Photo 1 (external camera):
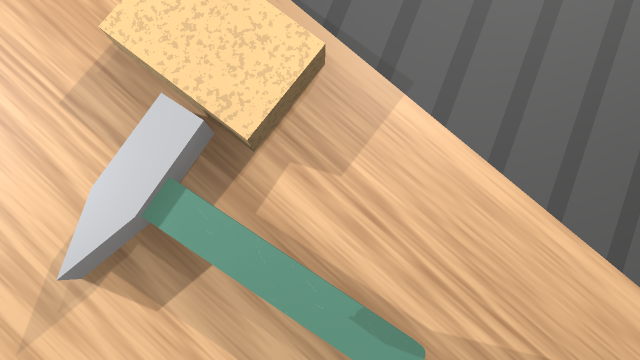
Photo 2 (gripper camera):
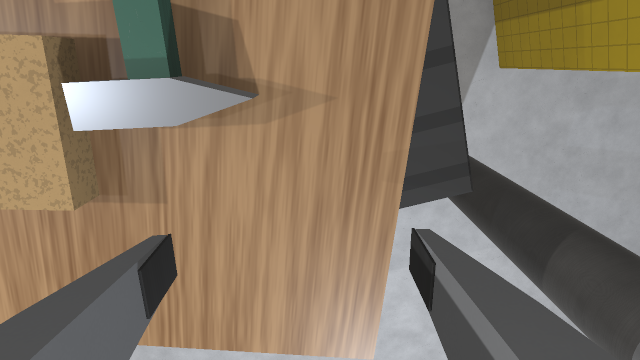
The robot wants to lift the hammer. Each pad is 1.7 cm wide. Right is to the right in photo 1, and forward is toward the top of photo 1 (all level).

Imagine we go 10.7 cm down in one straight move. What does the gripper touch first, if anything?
Nothing
